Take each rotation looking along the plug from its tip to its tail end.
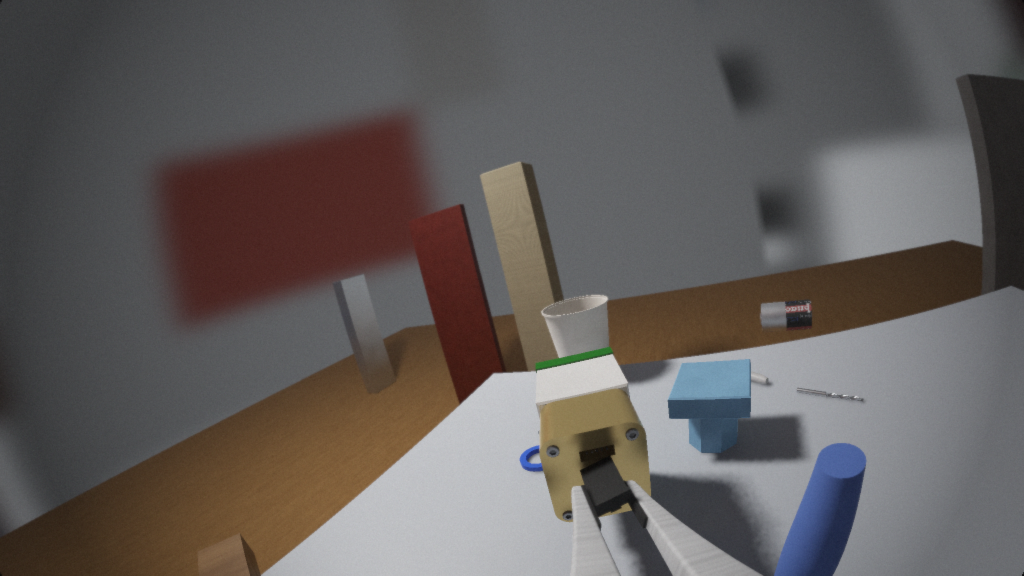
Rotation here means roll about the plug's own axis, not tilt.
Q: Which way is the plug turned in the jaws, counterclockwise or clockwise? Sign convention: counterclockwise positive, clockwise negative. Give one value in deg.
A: -28
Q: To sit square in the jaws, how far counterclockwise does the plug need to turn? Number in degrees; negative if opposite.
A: +28
